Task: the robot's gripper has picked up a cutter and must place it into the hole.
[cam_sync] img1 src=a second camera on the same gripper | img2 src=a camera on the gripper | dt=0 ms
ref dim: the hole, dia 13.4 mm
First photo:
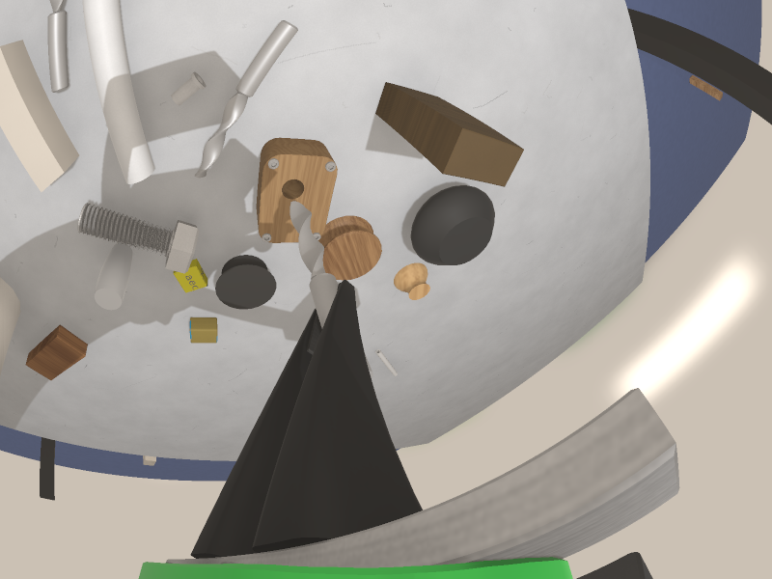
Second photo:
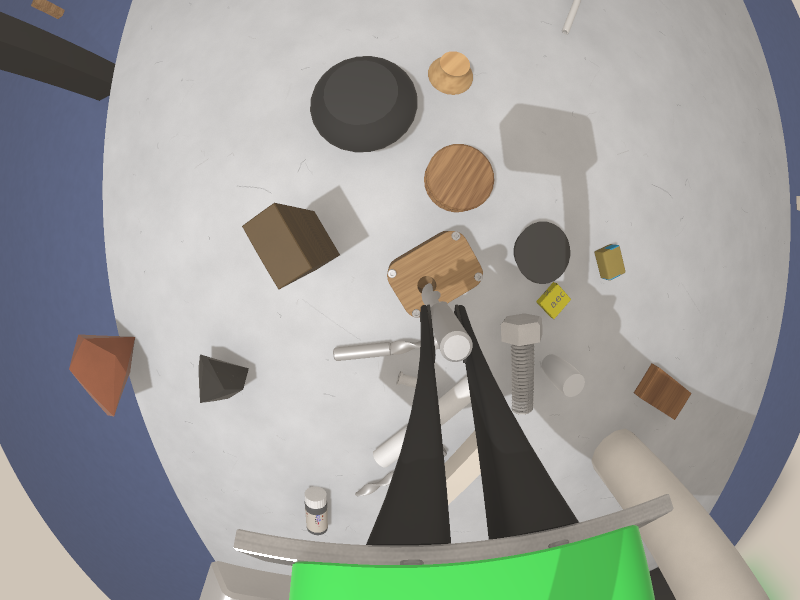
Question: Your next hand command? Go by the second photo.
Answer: It's lined up and straight, so push it straight in.
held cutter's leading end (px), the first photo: (298, 207)
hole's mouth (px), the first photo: (293, 189)
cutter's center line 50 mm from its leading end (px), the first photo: (318, 270)
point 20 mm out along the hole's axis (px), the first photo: (297, 206)
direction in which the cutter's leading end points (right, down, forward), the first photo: [-0.36, -0.71, 0.60]
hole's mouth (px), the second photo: (426, 285)
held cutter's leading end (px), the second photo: (428, 291)
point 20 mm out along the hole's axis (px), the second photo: (429, 290)
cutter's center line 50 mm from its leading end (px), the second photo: (438, 310)
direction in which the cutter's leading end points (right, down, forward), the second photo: [-0.01, -0.20, 0.98]
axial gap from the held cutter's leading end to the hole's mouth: 22 mm
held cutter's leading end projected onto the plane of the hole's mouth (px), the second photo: (425, 286)
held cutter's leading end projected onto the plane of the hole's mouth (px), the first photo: (293, 188)
